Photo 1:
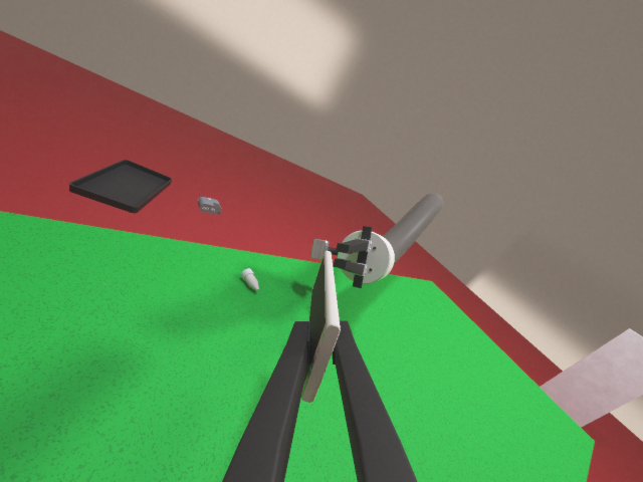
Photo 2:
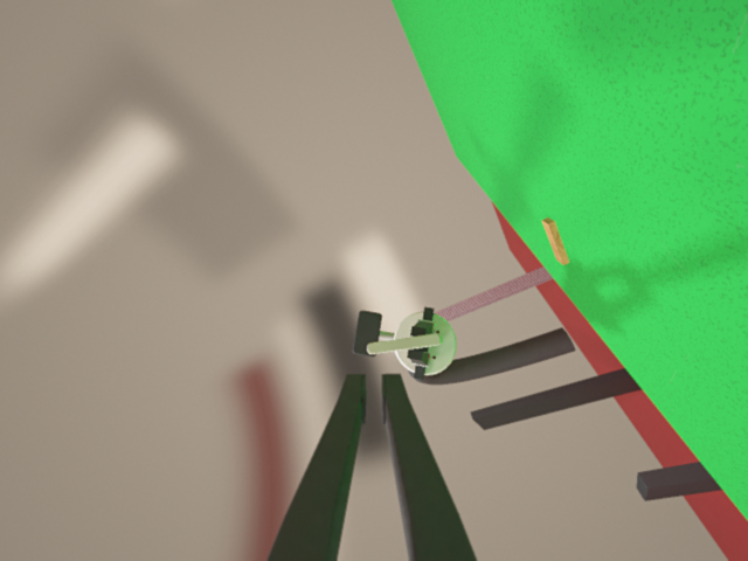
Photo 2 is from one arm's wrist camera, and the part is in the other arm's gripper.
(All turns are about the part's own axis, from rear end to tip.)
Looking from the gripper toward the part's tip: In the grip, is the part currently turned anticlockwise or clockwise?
clockwise
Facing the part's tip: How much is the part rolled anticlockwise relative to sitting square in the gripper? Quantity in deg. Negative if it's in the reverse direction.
+18
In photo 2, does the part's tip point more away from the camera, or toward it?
toward
